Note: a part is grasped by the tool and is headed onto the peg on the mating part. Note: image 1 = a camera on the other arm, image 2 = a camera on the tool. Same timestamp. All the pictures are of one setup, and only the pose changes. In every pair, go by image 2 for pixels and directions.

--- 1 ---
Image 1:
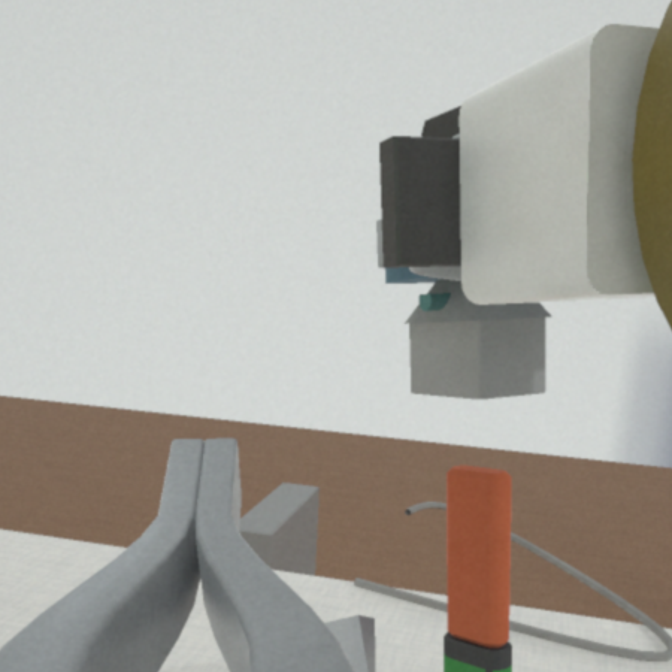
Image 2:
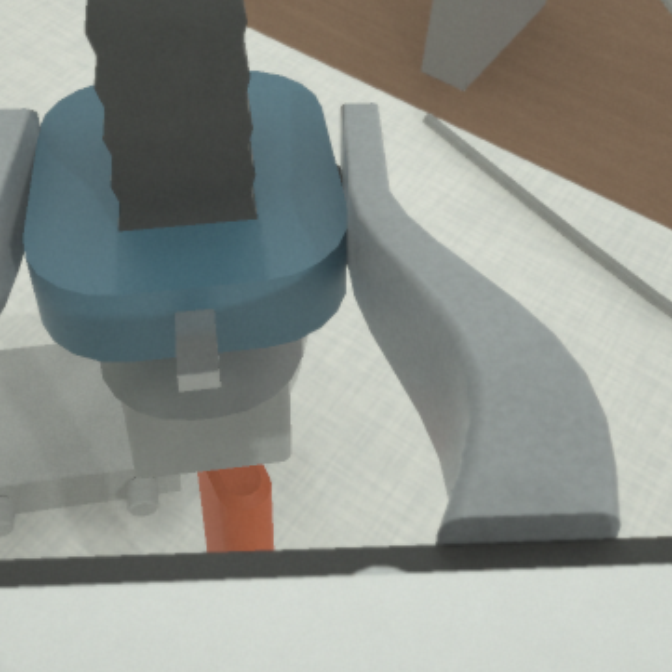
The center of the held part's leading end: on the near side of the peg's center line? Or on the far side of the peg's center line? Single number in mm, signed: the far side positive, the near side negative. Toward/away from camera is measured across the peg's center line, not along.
-1
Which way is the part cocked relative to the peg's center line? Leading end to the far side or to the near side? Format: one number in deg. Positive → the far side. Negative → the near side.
-1
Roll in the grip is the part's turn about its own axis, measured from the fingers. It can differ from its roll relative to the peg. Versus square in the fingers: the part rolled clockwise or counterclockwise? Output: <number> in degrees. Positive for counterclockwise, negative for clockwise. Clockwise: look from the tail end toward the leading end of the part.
+6
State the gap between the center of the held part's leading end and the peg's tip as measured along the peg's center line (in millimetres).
19

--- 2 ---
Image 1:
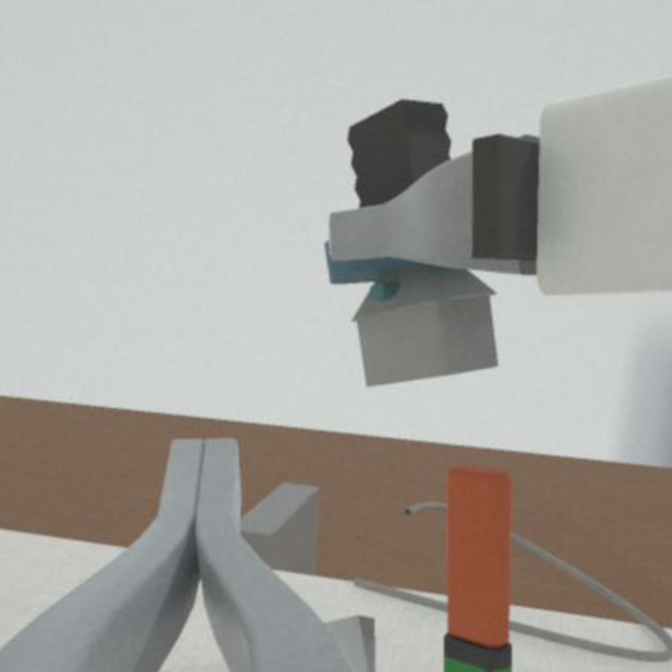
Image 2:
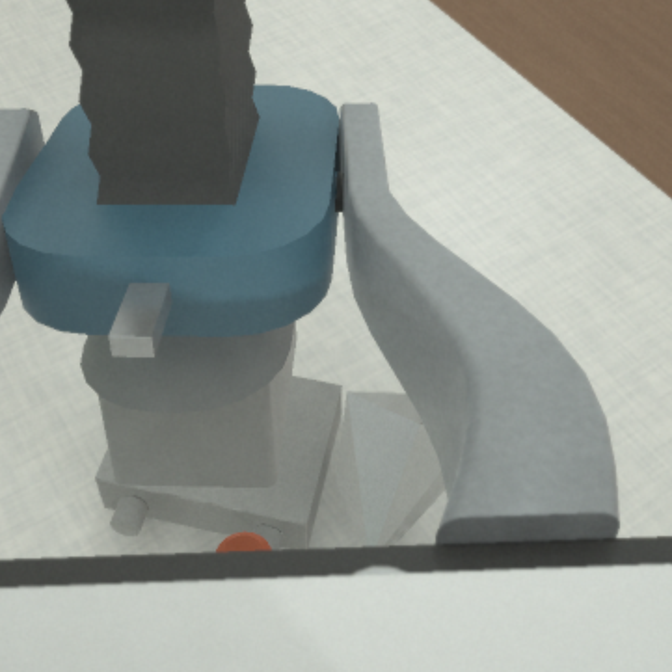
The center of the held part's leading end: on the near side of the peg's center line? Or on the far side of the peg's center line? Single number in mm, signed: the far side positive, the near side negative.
+13
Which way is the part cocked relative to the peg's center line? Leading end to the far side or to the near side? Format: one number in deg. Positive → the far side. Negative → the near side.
-8
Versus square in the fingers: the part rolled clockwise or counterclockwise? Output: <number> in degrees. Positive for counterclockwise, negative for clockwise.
-6
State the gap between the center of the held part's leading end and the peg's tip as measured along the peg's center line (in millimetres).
23

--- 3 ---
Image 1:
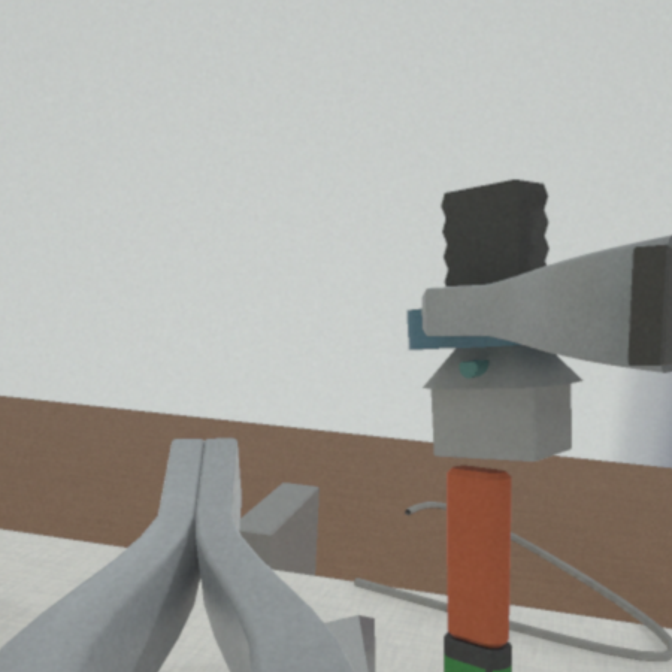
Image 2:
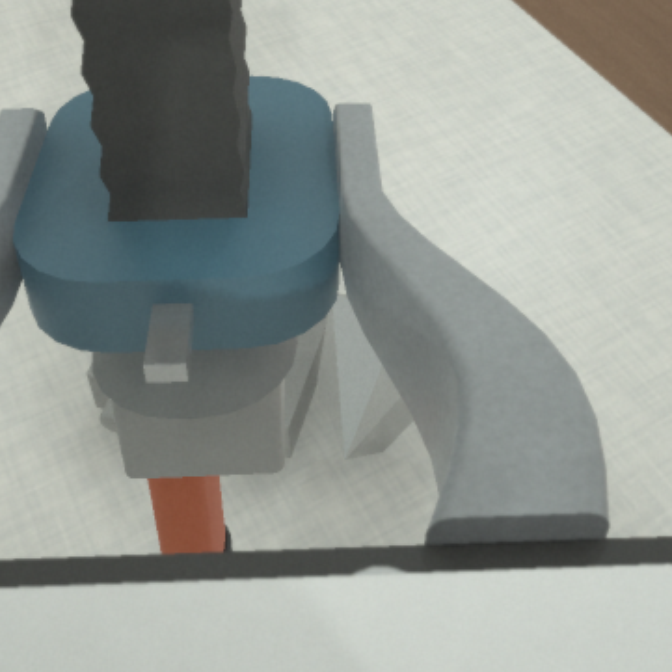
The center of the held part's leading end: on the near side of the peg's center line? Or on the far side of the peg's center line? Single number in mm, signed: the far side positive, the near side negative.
-4
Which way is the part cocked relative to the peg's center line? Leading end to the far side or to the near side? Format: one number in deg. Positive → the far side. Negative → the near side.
-3
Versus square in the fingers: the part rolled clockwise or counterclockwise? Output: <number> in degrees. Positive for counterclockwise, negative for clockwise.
0
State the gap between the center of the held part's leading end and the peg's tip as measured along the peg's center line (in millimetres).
4

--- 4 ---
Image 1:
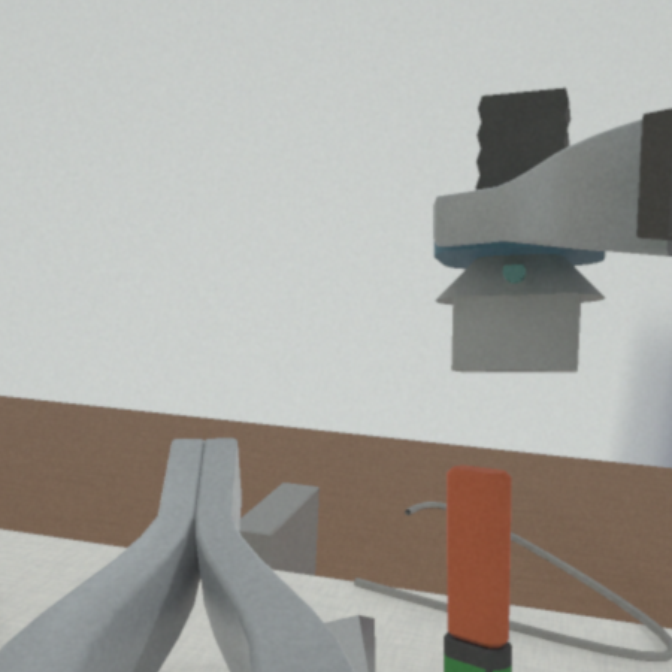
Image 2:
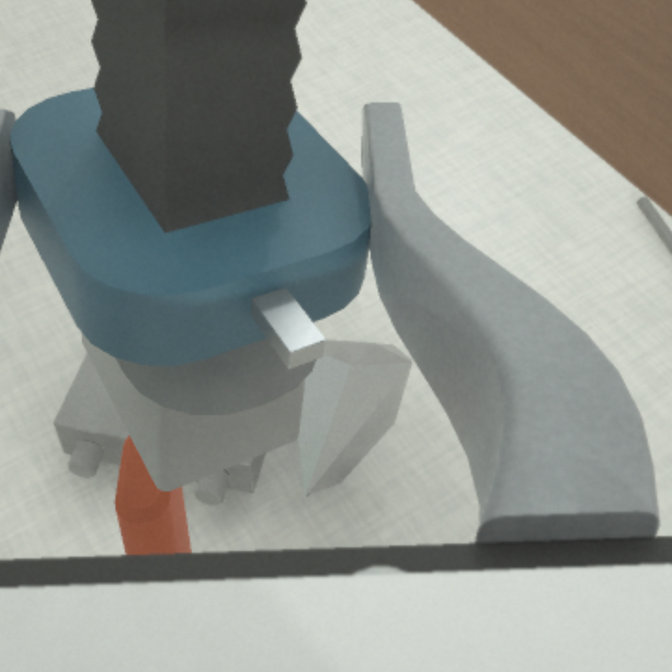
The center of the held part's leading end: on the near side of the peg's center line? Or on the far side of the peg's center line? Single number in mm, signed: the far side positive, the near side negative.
-6
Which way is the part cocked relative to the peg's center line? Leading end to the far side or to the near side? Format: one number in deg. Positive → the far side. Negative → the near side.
-1
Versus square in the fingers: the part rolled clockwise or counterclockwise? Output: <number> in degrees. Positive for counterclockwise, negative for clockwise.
+28
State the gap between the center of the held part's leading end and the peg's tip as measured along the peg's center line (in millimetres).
24

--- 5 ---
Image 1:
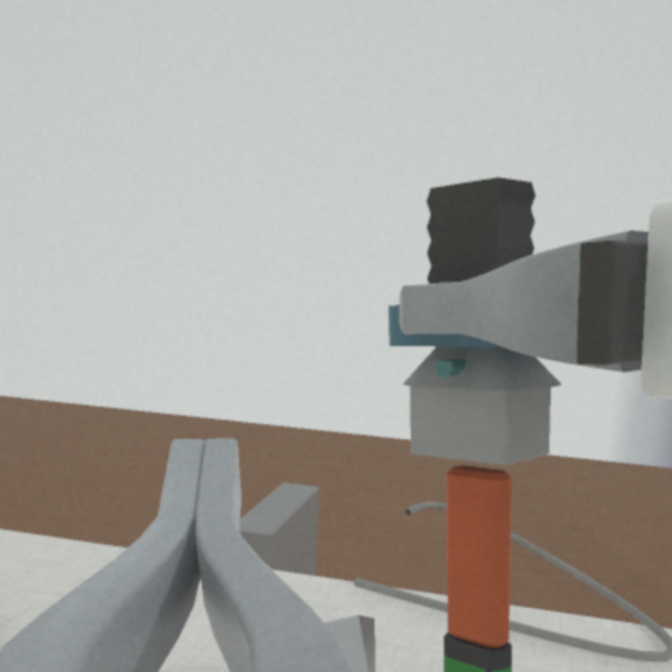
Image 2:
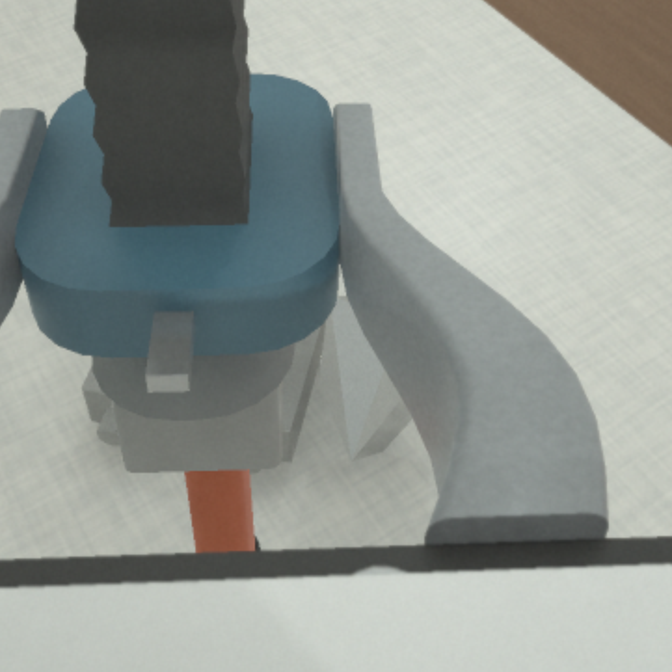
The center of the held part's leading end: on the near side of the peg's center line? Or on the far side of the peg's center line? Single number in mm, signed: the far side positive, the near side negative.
0
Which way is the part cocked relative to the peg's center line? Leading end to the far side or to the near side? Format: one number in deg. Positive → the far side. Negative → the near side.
0
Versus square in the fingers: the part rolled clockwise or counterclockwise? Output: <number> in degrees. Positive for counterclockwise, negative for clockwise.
0
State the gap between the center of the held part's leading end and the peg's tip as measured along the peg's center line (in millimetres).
4

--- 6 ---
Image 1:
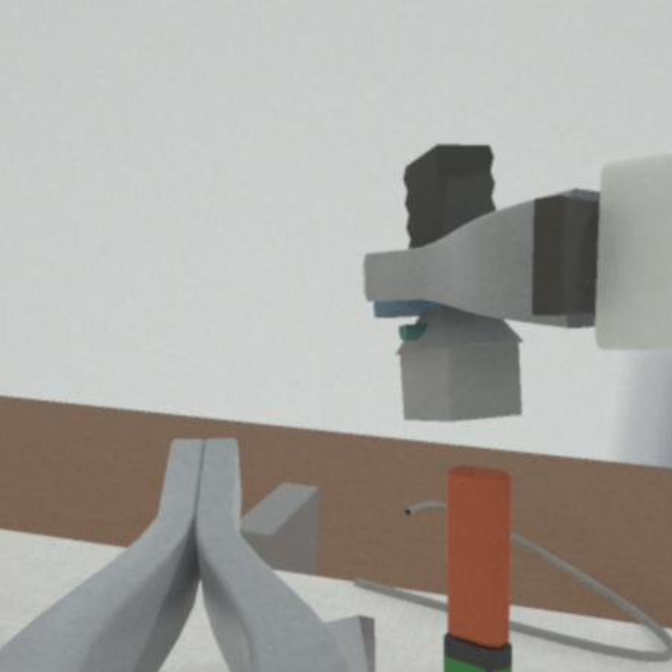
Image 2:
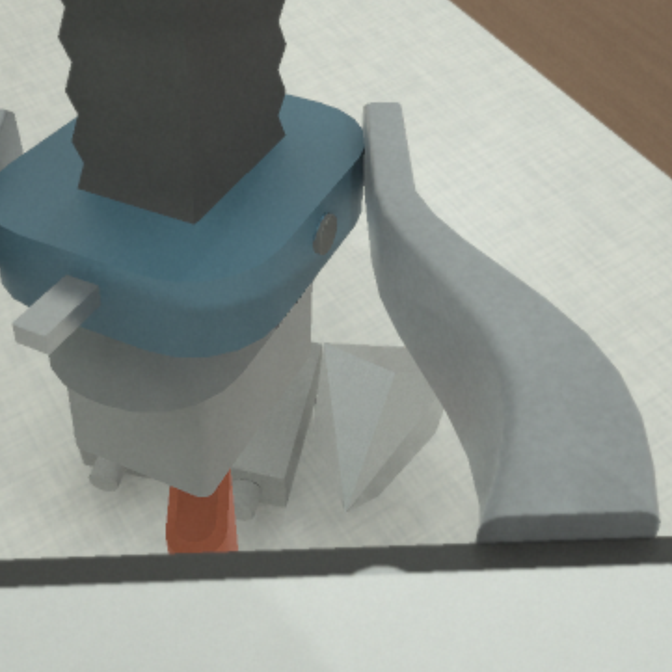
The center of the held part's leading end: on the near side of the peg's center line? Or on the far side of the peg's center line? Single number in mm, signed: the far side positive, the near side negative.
+6
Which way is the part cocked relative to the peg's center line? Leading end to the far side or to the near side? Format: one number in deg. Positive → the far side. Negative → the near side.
-5
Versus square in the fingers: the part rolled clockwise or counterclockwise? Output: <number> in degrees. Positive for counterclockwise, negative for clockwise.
-27
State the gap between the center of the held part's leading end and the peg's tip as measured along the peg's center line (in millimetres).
12
